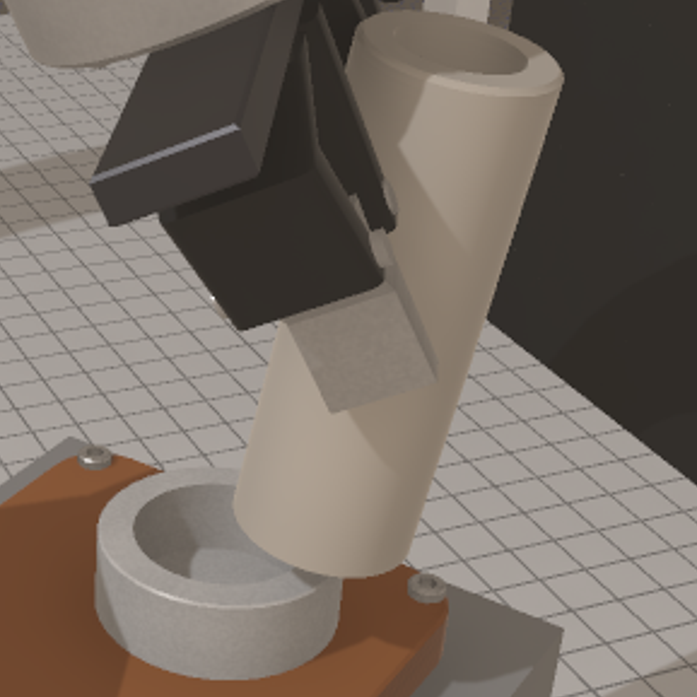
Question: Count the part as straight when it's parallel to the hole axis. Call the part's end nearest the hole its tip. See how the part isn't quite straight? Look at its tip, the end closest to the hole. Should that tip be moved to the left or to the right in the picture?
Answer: Right
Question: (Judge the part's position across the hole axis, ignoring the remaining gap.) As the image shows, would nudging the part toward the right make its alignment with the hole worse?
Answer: Yes
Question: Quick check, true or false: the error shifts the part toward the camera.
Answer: True
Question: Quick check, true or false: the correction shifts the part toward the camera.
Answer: False
